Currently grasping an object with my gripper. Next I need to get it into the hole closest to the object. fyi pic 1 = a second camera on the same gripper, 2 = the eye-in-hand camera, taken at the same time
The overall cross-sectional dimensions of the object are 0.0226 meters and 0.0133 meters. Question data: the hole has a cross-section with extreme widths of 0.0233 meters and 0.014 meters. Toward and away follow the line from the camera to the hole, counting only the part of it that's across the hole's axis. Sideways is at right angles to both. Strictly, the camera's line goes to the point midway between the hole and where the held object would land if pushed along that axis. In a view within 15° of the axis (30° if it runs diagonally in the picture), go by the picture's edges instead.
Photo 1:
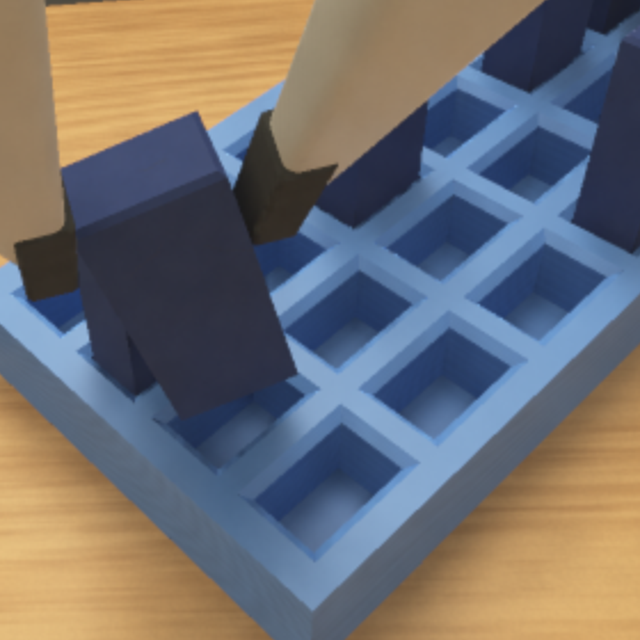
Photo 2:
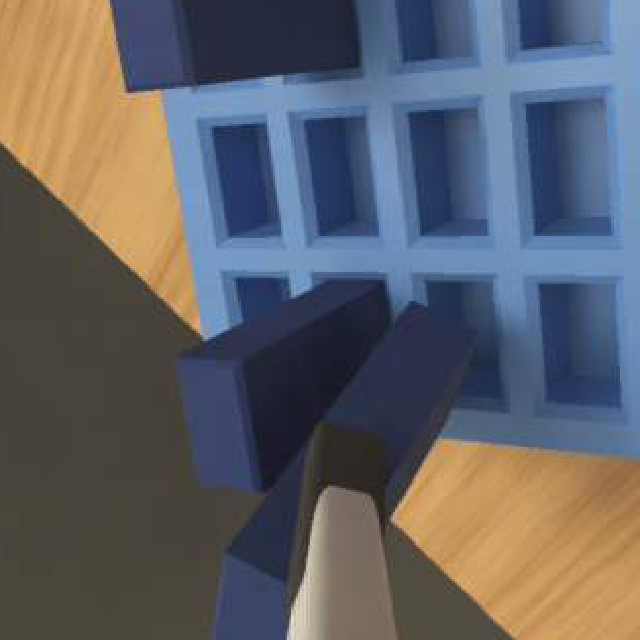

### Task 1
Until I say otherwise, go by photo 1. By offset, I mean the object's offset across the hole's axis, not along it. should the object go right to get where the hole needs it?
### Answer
yes
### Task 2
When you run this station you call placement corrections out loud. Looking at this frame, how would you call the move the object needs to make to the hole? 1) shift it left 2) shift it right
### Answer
2
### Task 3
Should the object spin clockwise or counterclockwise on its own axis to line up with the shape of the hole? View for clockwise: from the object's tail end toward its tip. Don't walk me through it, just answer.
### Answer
Counterclockwise
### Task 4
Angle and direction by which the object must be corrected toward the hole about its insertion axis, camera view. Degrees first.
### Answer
27° counterclockwise
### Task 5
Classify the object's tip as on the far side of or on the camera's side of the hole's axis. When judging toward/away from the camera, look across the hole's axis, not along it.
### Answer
Far side
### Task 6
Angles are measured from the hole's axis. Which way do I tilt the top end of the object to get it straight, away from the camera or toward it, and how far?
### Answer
Away from the camera, 11 degrees
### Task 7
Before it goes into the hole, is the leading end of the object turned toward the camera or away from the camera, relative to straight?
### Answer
away
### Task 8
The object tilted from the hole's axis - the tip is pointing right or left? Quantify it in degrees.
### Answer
Right, 10°
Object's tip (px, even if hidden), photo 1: (229, 369)
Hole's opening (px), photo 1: (235, 403)
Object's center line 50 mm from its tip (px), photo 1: (157, 219)
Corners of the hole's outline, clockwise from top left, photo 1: (165, 417), (252, 348), (306, 389), (217, 463)
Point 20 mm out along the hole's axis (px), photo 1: (232, 335)
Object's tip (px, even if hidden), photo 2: (432, 357)
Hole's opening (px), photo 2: (459, 343)
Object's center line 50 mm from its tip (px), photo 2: (301, 560)
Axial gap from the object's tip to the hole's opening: 8.7 mm
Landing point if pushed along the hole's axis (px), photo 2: (452, 342)
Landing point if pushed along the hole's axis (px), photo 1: (230, 398)
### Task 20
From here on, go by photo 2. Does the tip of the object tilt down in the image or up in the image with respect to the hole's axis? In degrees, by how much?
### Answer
Up, 13°
